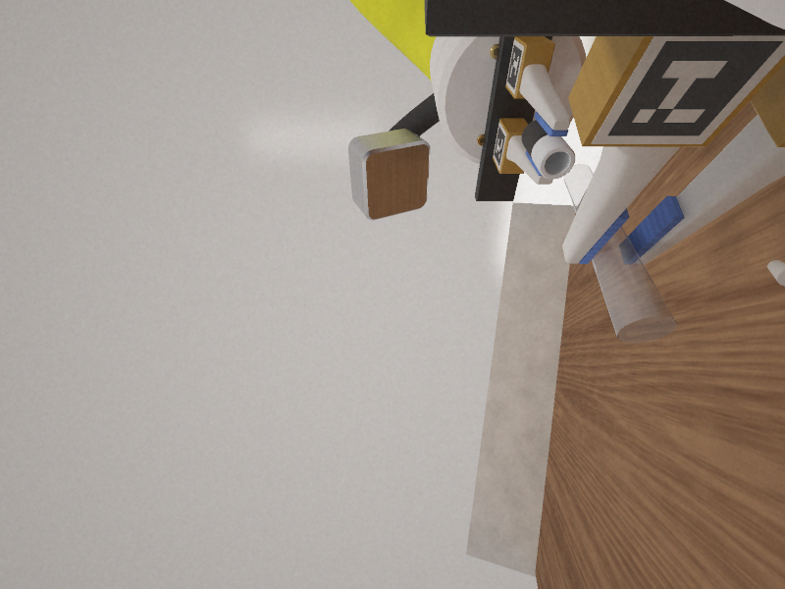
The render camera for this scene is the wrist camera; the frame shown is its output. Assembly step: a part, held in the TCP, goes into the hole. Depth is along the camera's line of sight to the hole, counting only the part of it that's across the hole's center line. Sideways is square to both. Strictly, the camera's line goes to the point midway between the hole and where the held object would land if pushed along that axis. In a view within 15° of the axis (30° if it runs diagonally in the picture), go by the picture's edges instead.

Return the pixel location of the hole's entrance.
(557, 163)

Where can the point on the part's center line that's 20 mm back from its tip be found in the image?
(600, 226)

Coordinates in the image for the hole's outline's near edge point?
(551, 155)

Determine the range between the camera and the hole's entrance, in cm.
12.6 cm

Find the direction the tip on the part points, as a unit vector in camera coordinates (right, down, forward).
[0.02, -0.81, 0.59]

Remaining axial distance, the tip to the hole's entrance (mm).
11.6 mm

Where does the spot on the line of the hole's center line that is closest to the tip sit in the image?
(570, 182)

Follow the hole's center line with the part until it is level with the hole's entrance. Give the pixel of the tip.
(563, 156)

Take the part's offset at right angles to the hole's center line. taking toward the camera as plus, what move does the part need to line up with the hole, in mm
-0.9 mm

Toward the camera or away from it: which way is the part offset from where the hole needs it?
Toward

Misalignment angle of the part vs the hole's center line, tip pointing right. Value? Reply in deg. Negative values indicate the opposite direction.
7.5

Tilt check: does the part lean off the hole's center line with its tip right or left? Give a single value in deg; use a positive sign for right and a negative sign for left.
7.5

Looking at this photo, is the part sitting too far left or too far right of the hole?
It's sitting too far right.

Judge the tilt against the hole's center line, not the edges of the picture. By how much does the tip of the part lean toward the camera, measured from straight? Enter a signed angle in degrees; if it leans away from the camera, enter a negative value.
7.2°

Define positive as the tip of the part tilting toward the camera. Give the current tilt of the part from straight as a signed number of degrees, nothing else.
7.2
